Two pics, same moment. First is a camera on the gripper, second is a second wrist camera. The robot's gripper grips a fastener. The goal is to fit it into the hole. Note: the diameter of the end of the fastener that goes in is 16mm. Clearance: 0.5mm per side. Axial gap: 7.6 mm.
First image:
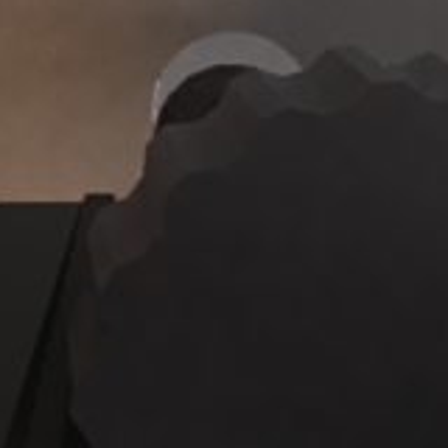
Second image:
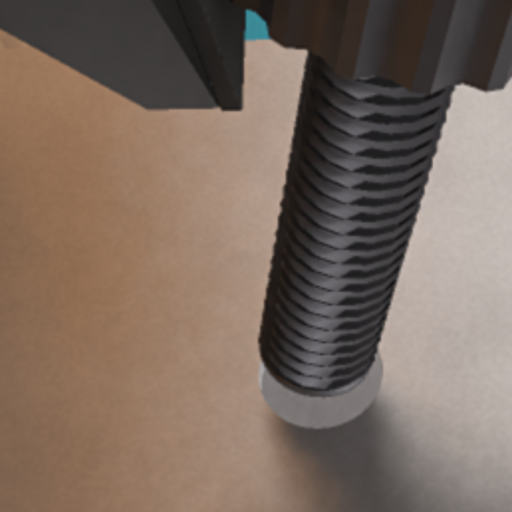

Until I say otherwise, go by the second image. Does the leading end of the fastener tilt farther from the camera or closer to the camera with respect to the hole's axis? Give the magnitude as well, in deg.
1° closer

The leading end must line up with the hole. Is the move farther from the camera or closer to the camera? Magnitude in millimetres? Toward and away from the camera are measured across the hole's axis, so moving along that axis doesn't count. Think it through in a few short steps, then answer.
The second image: leading end at (316, 348), hole at (320, 372)
The first image: leading end at (228, 139), hole at (233, 111)
Let g be the gap along the axis, d the offset away from the second image's camera, and s the offset to the right in the second image
s ≈ -0.1 mm
In the second image it looks 3.1 mm out along the axis: 0.52 g + 0.86 d = 3.1
In the first image it looks 2.7 mm out along the axis: 0.25 g - 0.85 d - 0.46 s = 2.7
Solving: g = 7.5 mm, d = -0.9 mm
=> 0.9 mm farther

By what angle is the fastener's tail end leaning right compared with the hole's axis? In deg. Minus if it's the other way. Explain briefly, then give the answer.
Leading end at (316, 348)
50 mm back along its center line: (379, 77)
If it were straight, that would be at (277, 89)
The difference has a component of 103.1 px right
At about 9.68 px/mm, that's 103.1 / 9.68 = 10.7 mm
Its tail end leans asin(10.7 / 50) = 12° that way, so its leading end points left
=> 12
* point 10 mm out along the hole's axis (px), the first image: (225, 135)
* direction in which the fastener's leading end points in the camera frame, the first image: [-0.22, -0.01, 0.98]
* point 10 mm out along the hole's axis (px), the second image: (314, 332)
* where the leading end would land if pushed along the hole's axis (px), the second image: (320, 378)
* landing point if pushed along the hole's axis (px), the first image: (234, 120)
